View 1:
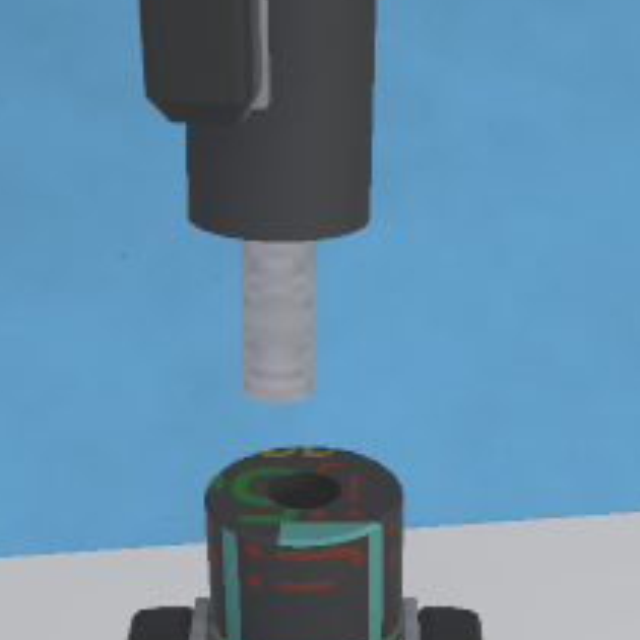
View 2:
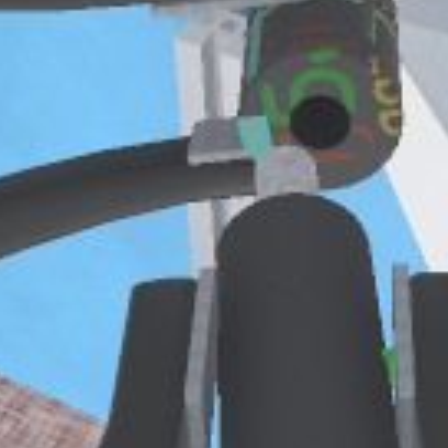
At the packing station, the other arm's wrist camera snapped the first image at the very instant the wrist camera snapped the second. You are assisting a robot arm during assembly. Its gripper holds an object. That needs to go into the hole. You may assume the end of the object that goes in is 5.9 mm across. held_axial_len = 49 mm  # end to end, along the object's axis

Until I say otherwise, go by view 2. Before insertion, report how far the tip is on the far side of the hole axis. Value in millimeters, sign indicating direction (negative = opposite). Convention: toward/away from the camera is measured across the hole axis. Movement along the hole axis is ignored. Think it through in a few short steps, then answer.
View 2: tip at [285, 169], hole at [320, 122]
View 1: tip at [278, 390], hole at [304, 490]
Let g be the gap along the axis, d the offset away from view 2's camera, and s the offset to the right in view 2
s ≈ -3.3 mm
In view 2 it looks 4.6 mm out along the axis: 0.51 g + 0.86 d + 0.02 s = 4.6
In view 1 it looks 8.1 mm out along the axis: 0.87 g - 0.12 d + 0.48 s = 8.1
Solving: g = 11.0 mm, d = -1.1 mm
=> -1.1

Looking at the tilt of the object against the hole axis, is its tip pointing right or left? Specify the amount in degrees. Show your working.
Tip at [285, 169]
30 mm back along its center line: [303, 370]
If it were straight, that would be at [275, 366]
The difference has a component of 28.2 px right
At about 12.16 px/mm, that's 28.2 / 12.16 = 2.3 mm
Its tail end leans asin(2.3 / 30) = 4° that way, so its tip points left
=> 4 degrees left

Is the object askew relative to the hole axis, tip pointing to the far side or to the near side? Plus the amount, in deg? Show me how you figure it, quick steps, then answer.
Tip at [285, 169]
30 mm back along its center line: [303, 370]
If it were straight, that would be at [275, 366]
The difference has a component of 3.5 px to the far side
At about 9.53 px/mm, that's 3.5 / 9.53 = 0.4 mm
Its tail end leans asin(0.4 / 30) = 1° that way, so its tip points to the near side
=> 1 degree to the near side
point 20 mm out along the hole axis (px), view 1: [299, 272]
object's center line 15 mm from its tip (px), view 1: [279, 208]
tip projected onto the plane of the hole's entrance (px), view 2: [288, 111]
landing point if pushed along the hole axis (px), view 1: [281, 507]
